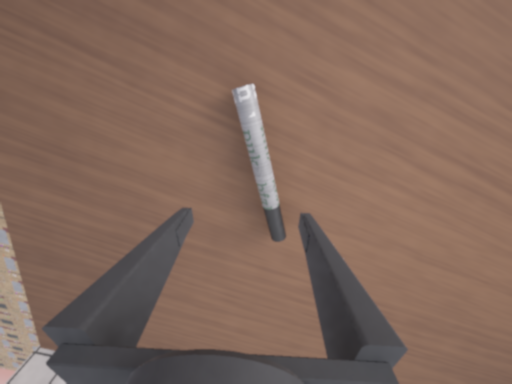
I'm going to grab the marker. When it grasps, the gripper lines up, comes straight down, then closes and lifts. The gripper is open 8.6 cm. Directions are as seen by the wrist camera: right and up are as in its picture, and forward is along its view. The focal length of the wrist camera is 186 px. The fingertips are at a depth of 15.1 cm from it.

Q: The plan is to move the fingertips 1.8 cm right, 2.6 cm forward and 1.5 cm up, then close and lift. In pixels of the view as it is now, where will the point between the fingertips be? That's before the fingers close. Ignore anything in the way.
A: [266, 197]

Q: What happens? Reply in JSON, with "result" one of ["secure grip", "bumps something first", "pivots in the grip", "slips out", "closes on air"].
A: {"result": "secure grip"}

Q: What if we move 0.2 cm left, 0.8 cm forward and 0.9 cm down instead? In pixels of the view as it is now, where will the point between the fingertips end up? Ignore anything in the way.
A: [243, 226]

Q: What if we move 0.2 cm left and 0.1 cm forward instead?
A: [243, 217]
